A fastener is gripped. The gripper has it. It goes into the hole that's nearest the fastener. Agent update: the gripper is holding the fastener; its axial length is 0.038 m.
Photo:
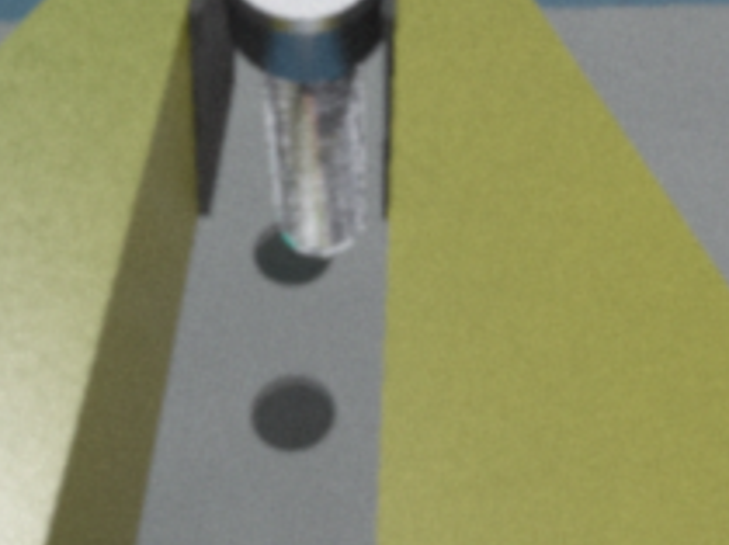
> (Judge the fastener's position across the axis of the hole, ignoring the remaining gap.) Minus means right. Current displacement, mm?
-4.3 mm
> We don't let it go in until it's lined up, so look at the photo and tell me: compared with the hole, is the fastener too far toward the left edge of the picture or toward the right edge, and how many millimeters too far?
Toward the right edge, 4.3 mm
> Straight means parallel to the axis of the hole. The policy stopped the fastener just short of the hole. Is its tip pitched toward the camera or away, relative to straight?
Its tip is pitched away from the camera.
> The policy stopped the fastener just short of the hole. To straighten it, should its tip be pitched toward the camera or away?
Its tip should be pitched toward the camera.
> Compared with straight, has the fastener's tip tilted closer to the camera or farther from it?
Farther from the camera.
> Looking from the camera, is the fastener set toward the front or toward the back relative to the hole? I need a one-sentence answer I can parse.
It is set toward the front.
